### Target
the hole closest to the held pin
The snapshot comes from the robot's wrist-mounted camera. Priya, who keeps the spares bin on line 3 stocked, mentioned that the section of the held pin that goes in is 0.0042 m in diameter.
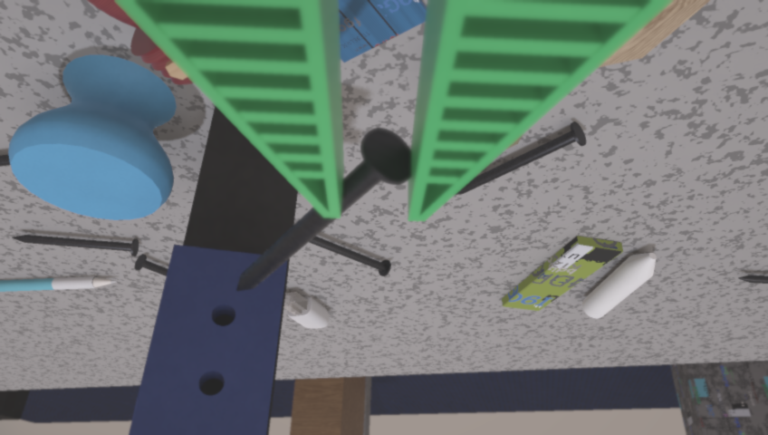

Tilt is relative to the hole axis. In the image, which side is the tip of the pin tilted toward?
Left
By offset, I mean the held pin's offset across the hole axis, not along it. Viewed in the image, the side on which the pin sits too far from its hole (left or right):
Right
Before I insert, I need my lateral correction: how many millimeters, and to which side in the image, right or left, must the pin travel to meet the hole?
3.4 mm, left
